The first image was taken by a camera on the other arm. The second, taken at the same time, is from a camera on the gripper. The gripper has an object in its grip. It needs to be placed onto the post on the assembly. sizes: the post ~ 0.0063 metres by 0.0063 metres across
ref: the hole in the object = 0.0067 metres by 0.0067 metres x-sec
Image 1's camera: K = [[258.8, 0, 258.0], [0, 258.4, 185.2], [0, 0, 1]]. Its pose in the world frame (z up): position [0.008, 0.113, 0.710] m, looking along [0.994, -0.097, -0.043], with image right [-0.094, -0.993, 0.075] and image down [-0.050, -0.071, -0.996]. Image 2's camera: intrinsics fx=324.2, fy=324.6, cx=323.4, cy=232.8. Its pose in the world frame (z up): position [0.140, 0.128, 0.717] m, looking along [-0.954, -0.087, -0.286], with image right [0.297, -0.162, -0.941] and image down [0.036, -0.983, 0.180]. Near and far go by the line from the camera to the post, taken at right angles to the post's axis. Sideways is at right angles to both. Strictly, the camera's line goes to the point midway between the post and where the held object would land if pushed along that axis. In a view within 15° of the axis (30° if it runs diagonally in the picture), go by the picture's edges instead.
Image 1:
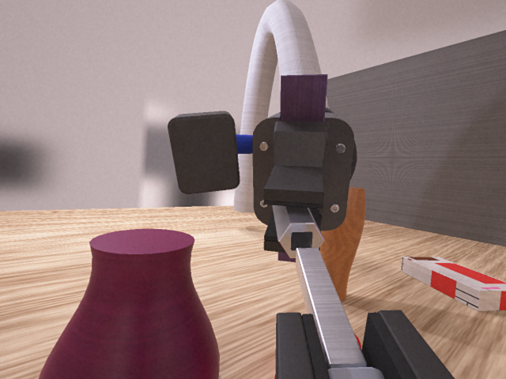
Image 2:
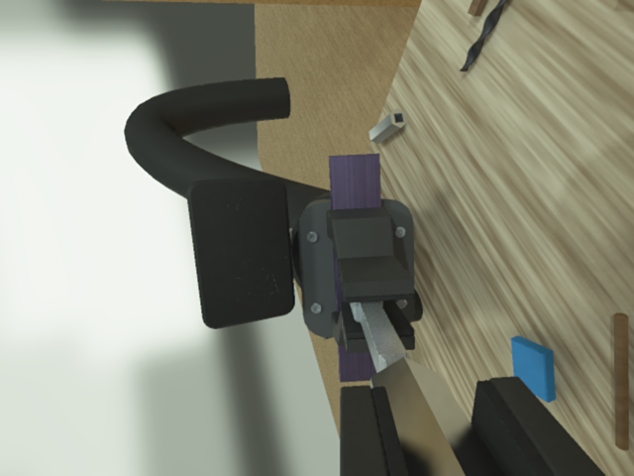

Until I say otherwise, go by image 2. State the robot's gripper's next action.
It's lined up and straight, so guide it straight on.
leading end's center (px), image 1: (301, 241)
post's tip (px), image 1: (306, 255)
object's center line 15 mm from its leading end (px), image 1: (294, 219)
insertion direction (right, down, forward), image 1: [0.02, 0.33, -0.94]
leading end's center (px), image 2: (404, 392)
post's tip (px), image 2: (395, 370)
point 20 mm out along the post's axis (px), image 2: (426, 444)
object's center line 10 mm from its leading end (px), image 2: (421, 431)
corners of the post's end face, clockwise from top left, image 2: (382, 359), (407, 358), (407, 381), (383, 382)
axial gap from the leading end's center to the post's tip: 7 mm
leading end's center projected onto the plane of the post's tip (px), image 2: (395, 370)
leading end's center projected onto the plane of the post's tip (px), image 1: (306, 255)
